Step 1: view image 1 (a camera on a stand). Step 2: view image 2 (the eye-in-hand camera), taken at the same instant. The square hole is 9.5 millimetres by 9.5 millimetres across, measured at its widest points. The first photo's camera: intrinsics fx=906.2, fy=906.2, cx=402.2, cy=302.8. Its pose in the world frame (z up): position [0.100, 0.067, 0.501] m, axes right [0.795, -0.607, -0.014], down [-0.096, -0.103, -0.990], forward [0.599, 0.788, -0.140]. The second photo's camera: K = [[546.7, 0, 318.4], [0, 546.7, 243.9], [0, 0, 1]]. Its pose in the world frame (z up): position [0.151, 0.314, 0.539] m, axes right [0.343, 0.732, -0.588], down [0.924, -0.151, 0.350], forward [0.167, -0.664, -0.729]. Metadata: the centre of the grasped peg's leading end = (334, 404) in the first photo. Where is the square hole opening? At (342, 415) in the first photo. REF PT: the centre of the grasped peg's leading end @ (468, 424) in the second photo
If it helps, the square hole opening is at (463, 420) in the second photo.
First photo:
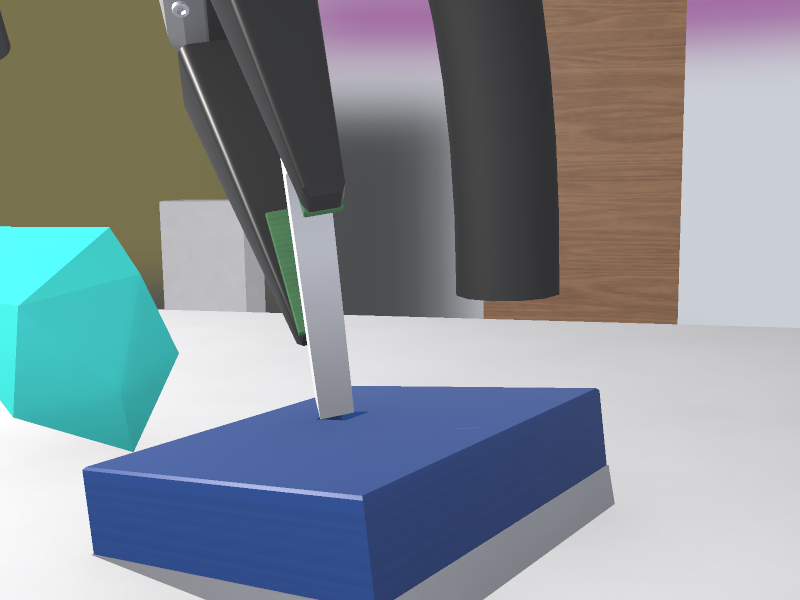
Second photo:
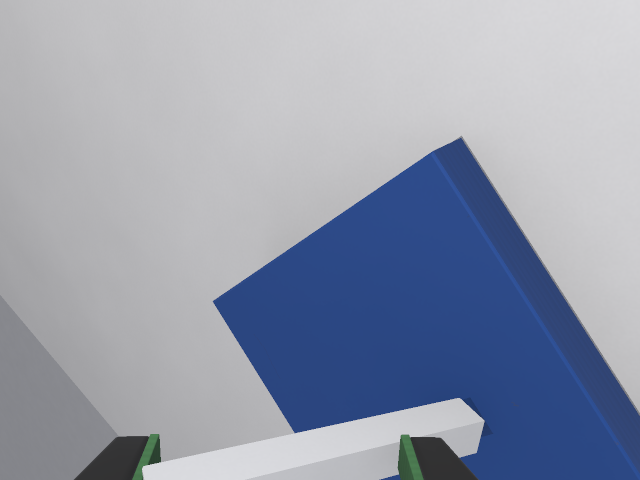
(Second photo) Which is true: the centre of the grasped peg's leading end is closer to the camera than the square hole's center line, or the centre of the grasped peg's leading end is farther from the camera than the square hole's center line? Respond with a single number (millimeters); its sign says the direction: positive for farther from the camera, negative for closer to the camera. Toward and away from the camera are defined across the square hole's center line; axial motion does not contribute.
-1.9
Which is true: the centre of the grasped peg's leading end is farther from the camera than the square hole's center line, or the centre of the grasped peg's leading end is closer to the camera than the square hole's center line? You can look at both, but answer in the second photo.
closer
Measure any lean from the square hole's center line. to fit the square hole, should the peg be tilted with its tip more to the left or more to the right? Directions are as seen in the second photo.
left
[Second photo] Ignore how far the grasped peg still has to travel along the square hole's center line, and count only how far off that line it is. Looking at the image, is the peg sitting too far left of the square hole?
No
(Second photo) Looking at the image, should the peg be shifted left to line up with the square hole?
Yes
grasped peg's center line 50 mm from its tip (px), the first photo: (313, 238)
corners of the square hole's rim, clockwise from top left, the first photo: (315, 419), (340, 410), (369, 411), (345, 420)
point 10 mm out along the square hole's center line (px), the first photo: (338, 375)
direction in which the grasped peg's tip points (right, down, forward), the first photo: [0.04, 0.78, 0.62]
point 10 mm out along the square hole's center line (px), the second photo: (449, 447)
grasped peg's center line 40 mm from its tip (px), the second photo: (303, 465)
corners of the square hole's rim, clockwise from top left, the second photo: (435, 408), (470, 397), (493, 433), (457, 443)
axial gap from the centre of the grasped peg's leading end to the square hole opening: 2.6 mm
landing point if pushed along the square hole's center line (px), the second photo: (472, 417)
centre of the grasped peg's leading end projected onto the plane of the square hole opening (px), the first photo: (335, 415)
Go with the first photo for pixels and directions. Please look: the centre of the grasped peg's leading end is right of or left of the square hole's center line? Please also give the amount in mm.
left, 1.8 mm
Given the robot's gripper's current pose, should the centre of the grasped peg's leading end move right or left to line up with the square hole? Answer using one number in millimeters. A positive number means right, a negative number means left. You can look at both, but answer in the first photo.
1.8
